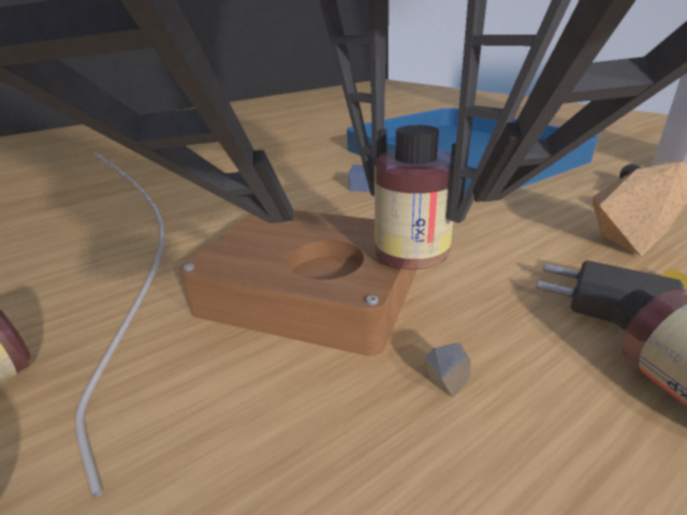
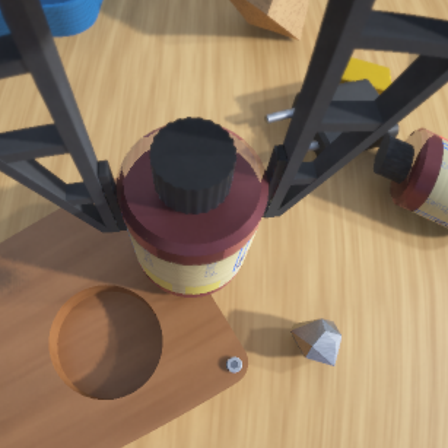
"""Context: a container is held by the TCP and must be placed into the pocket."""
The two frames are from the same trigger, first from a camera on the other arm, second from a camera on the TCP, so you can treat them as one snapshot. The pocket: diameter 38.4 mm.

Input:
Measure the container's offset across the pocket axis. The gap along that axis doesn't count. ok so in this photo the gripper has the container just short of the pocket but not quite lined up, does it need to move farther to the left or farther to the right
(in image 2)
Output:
farther to the left
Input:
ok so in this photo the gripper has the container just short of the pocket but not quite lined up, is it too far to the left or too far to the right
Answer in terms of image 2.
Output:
too far to the right
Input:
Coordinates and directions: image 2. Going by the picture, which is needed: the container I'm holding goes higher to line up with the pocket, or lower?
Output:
lower
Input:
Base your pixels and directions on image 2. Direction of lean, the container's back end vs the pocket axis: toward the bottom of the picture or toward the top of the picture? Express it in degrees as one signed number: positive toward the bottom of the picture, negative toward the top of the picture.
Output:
0
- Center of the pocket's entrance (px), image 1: (325, 258)
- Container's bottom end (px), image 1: (411, 252)
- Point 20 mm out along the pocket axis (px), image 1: (322, 222)
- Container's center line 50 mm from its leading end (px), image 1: (416, 151)
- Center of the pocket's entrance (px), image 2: (104, 341)
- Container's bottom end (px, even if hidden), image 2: (190, 246)
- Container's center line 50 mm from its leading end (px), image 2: (192, 173)
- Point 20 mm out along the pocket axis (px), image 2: (91, 333)
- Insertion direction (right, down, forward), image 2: [0.08, 0.27, 0.96]
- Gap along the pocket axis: 2.6 mm
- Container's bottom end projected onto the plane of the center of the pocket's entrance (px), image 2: (190, 248)
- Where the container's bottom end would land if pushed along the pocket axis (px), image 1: (411, 257)
